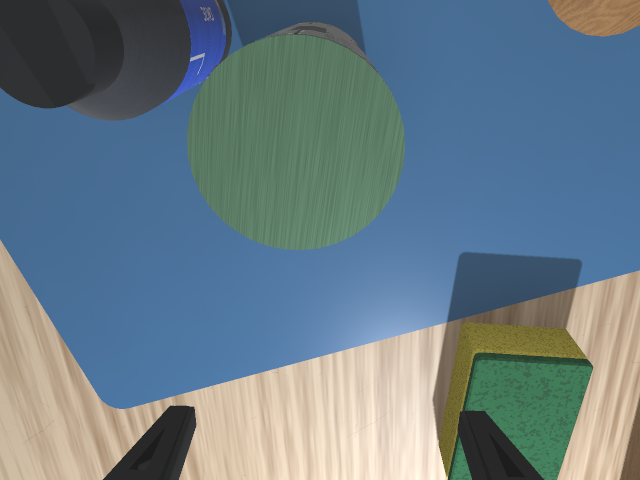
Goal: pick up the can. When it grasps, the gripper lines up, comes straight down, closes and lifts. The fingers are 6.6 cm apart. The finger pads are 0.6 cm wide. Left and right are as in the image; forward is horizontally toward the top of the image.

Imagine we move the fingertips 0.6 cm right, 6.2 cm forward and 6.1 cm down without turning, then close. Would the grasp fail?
Yes.

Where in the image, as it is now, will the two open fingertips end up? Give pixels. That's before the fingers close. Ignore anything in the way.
(243, 121) and (455, 122)

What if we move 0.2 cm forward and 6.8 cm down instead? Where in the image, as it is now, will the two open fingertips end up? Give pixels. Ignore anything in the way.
(238, 282) and (418, 284)
